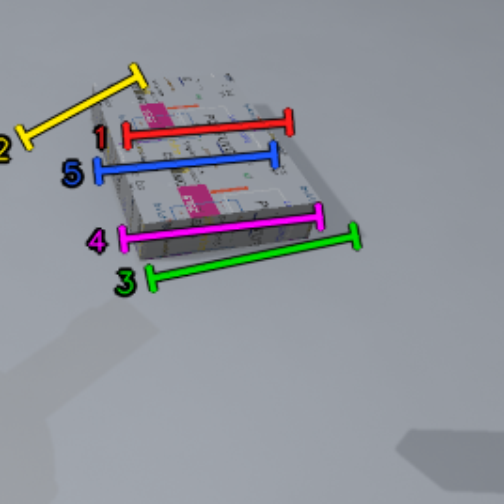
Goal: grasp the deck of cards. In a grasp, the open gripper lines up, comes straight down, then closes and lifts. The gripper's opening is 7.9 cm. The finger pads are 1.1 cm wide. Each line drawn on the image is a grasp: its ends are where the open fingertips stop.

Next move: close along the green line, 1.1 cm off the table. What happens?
The fingers miss it, and close on air.
